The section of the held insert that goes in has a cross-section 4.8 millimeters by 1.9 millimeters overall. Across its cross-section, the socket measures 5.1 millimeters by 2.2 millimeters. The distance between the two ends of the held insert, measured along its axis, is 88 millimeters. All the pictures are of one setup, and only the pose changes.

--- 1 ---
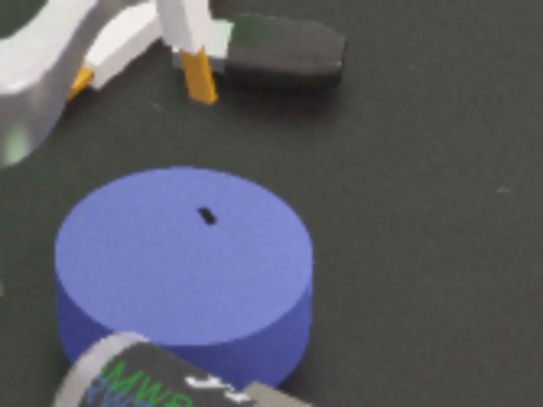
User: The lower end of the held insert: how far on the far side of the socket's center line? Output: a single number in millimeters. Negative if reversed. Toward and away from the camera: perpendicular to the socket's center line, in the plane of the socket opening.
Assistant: +2.8
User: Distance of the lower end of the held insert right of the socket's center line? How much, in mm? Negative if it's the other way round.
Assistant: -1.0
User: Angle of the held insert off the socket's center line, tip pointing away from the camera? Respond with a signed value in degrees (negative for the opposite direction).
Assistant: +6

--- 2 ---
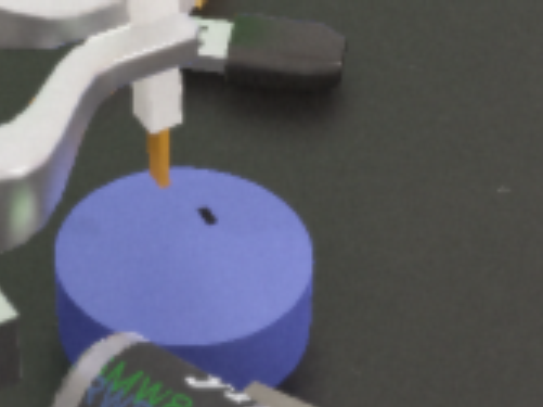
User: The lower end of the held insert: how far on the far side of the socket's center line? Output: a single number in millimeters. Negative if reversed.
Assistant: -4.6
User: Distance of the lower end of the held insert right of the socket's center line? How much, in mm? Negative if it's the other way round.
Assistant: -9.3
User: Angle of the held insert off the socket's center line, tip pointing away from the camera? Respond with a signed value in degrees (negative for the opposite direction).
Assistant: +1

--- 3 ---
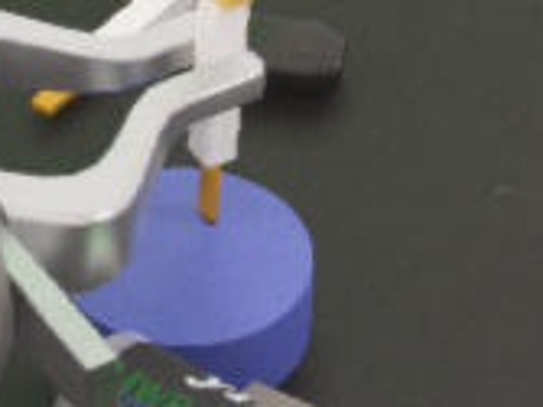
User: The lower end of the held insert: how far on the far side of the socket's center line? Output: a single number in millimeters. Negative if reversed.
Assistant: +0.1
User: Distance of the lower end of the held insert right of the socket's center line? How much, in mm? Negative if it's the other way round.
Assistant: -0.1
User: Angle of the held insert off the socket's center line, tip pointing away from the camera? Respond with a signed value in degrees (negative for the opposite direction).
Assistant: -2

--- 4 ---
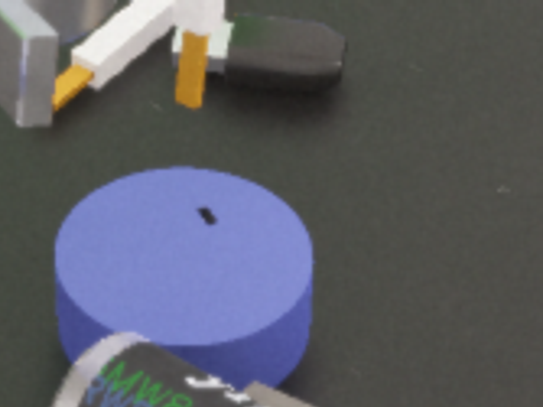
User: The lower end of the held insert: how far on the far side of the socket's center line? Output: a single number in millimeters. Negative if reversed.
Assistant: -0.2
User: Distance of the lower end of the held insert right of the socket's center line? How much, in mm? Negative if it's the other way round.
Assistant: -3.9
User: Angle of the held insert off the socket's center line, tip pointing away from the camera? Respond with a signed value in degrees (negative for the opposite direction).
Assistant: -16

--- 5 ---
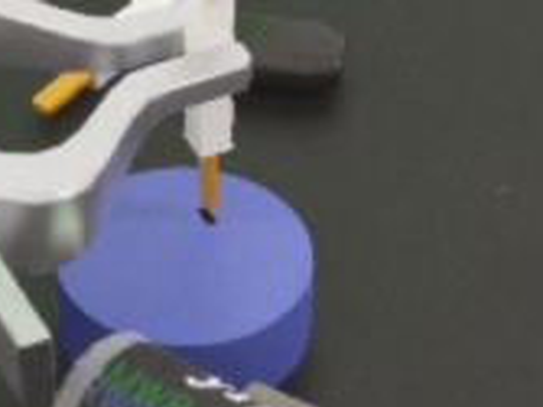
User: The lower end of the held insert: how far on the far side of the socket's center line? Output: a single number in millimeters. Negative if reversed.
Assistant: 0.0
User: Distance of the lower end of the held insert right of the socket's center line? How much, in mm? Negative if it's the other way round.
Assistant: 0.0
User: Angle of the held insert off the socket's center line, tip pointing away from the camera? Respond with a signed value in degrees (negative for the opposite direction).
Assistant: 0

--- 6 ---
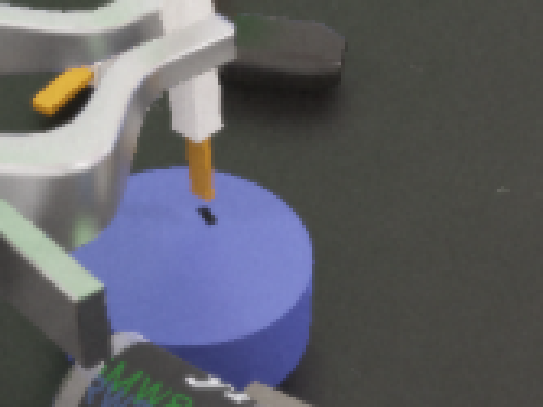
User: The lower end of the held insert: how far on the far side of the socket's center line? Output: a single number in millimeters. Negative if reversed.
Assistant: -0.4
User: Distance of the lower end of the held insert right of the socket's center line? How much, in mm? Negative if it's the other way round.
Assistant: -1.0
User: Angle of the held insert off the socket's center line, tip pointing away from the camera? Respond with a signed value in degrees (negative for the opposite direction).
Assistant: -6

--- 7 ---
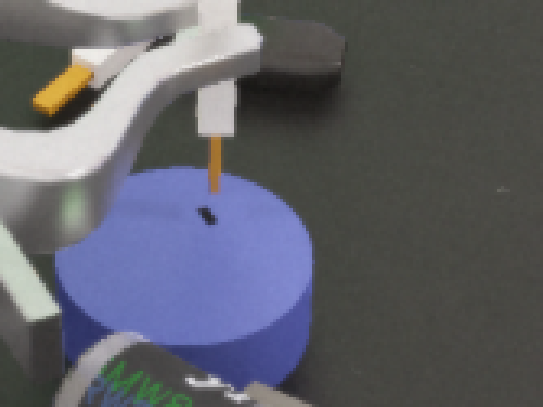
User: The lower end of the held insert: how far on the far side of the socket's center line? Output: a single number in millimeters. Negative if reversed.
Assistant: +0.6
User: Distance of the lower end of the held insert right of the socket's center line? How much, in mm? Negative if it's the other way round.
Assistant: +1.3
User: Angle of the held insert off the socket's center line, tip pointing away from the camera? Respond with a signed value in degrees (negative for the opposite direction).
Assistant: 0

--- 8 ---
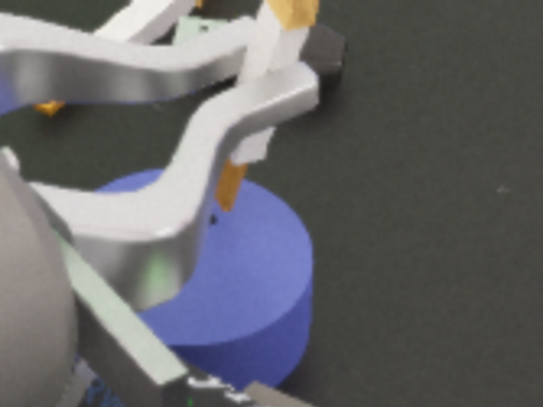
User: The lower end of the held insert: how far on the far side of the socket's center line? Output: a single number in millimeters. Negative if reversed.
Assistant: +1.3
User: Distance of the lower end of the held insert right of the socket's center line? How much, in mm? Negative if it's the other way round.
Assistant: +2.9
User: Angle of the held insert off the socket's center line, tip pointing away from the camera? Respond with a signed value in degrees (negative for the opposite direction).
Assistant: +5
